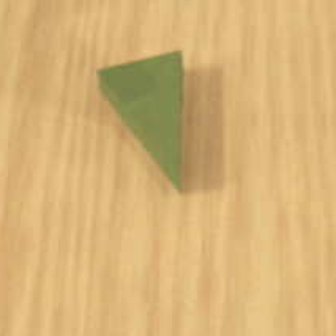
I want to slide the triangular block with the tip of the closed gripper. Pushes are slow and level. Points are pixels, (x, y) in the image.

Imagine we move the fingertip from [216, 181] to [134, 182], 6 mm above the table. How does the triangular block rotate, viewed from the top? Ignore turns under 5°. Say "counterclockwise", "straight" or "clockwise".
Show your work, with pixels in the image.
In the image, it goes mostly left.
The center of mass is at [152, 106].
The push's line passes below the center of mass.
Pushing left, below the center of mass, turns it clockwise.
Answer: clockwise
